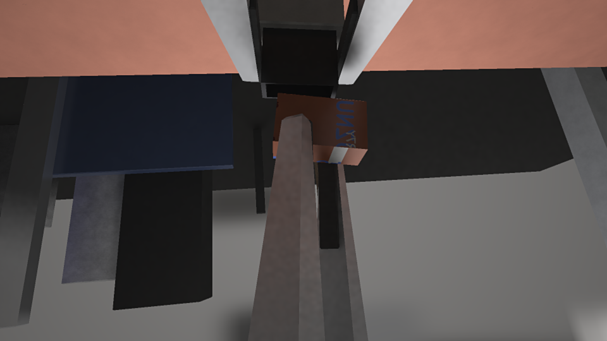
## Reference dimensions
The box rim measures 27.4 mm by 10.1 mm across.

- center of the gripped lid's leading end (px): (319, 107)
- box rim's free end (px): (299, 91)
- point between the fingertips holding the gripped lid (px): (315, 134)
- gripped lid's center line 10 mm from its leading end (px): (318, 131)
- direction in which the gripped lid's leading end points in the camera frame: [0.05, -0.92, 0.38]
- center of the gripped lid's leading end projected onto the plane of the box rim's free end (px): (319, 93)
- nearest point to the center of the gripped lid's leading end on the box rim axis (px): (299, 106)
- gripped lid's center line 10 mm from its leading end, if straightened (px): (320, 132)
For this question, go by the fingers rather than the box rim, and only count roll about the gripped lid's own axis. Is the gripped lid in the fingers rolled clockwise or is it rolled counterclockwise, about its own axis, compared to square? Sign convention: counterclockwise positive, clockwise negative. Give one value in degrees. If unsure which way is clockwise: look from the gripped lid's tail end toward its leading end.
-31
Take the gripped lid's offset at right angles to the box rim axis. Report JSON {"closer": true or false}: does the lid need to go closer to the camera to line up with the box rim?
{"closer": true}
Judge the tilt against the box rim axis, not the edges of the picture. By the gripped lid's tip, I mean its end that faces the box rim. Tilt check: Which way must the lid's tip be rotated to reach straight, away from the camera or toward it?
The tip must be rotated 5° toward the camera.
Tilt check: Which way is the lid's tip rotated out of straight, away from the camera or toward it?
The tip is rotated 5° away from the camera.
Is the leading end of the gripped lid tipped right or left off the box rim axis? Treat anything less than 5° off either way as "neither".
neither
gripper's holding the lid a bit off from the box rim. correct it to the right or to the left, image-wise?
to the left
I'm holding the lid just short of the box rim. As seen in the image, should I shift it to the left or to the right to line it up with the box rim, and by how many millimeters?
To the left, 7.4 mm
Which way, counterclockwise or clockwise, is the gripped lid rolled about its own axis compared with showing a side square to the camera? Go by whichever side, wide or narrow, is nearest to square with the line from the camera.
clockwise
